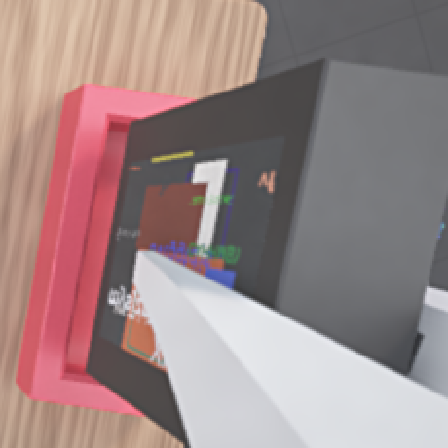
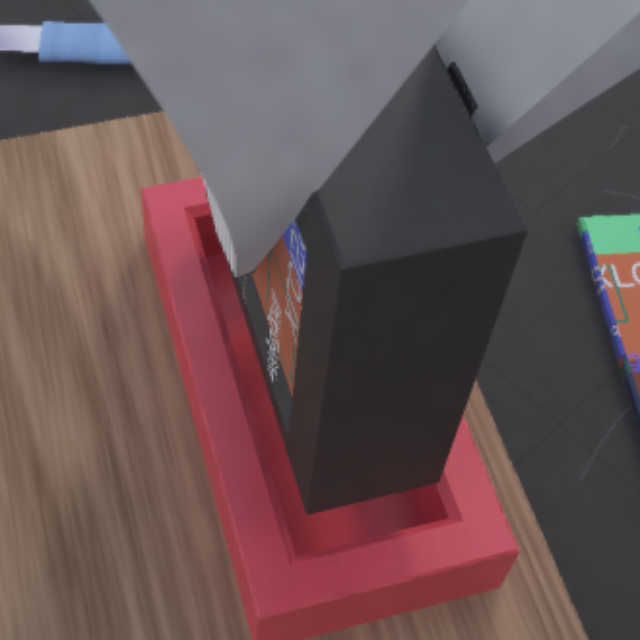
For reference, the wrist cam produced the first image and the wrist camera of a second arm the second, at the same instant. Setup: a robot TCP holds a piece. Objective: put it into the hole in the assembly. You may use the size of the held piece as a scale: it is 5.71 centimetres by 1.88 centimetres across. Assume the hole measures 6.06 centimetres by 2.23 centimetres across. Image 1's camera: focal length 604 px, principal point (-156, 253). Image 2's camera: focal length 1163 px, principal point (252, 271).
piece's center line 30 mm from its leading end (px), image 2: (326, 200)
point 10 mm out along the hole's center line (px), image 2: (315, 314)
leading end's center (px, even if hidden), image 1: (147, 254)
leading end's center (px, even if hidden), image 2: (312, 326)
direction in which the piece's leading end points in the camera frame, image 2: [-0.02, 0.58, 0.82]
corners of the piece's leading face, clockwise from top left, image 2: (208, 195), (315, 174), (434, 482), (308, 513)

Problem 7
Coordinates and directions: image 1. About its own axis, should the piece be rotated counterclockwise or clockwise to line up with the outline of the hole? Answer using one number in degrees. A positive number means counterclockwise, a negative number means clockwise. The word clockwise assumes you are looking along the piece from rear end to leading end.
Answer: 0

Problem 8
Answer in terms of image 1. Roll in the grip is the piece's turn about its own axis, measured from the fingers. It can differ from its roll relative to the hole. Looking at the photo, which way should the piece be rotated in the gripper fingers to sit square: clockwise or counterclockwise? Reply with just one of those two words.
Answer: counterclockwise
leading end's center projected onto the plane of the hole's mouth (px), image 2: (310, 346)
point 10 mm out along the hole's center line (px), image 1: (156, 259)
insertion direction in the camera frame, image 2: [-0.02, 0.58, 0.82]
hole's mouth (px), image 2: (311, 350)
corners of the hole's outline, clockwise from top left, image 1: (111, 119), (207, 133), (159, 388), (66, 374)

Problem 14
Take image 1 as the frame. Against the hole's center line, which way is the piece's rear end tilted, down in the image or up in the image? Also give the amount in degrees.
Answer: 0 degrees
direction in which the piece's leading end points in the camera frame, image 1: [0.03, -0.07, 1.00]
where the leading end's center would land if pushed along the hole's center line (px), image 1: (136, 252)
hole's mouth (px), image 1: (135, 256)
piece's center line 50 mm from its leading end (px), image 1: (312, 281)
